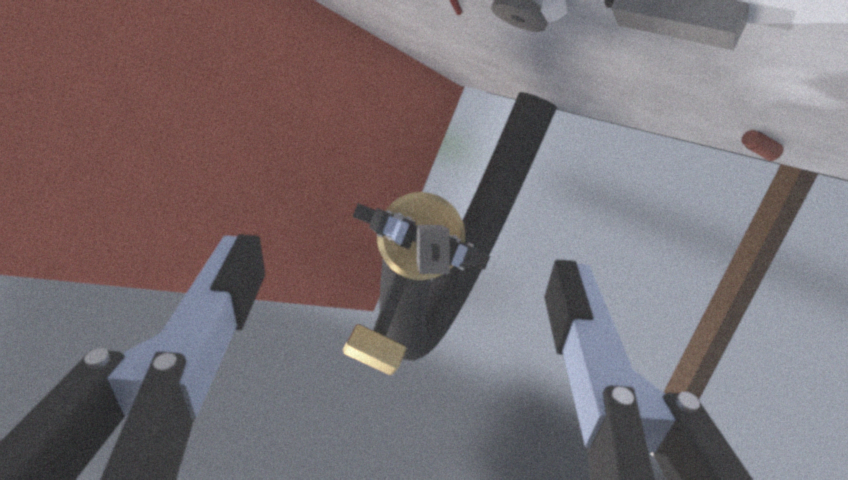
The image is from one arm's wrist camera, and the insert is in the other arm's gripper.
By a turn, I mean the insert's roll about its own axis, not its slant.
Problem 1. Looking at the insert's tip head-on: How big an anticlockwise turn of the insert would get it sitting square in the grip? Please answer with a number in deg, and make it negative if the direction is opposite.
-22

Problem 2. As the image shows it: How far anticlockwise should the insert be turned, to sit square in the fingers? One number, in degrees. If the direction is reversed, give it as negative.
-22

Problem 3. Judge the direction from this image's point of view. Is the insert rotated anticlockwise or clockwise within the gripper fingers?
Anticlockwise

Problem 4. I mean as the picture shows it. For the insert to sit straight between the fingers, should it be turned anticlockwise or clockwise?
Clockwise
